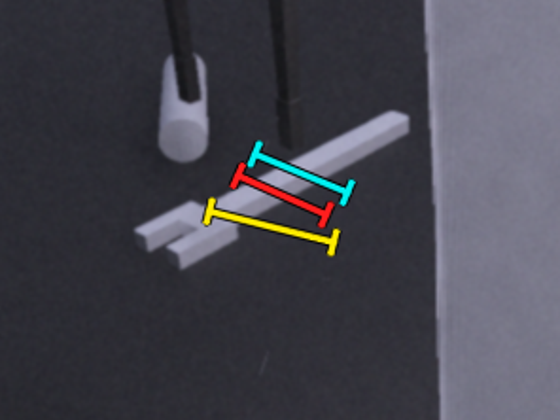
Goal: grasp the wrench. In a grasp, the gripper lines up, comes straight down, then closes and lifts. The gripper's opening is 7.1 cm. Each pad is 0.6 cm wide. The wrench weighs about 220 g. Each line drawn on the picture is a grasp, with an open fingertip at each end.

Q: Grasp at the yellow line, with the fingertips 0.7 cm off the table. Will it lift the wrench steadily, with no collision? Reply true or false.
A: false
